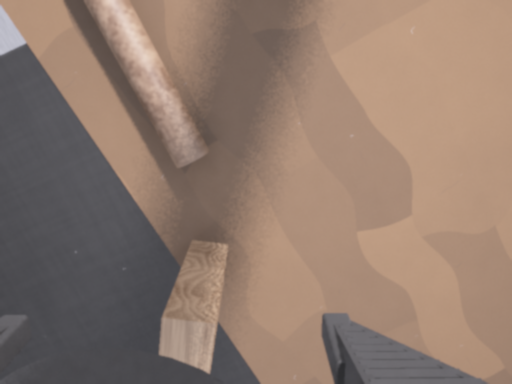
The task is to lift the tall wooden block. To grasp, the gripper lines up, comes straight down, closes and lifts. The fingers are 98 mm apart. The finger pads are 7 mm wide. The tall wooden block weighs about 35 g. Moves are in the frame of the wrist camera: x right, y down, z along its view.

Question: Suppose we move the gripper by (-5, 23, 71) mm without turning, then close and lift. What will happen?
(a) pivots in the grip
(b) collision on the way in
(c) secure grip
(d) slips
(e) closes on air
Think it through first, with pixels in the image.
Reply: Open fingertips: (97, 327) and (289, 325)
Their height above the table: 66 mm
Way in: clear.
The fingers overlap it by 25 mm from their tips.
Width at the pads: 24 mm
Once gripped, the pads press on it about 5° from head-on.
Weight: about 35 g
Center of mass: (199, 296), 6 mm horizontally from the middle of where it's gripped
The pads can hold that.
Answer: c

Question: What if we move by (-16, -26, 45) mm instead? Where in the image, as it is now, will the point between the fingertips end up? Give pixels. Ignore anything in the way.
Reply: (159, 234)

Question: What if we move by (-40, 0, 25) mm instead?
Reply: (89, 305)

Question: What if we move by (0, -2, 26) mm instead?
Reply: (189, 300)

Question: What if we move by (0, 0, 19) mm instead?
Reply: (185, 310)

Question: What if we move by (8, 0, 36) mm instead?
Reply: (211, 298)

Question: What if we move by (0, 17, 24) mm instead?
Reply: (188, 350)
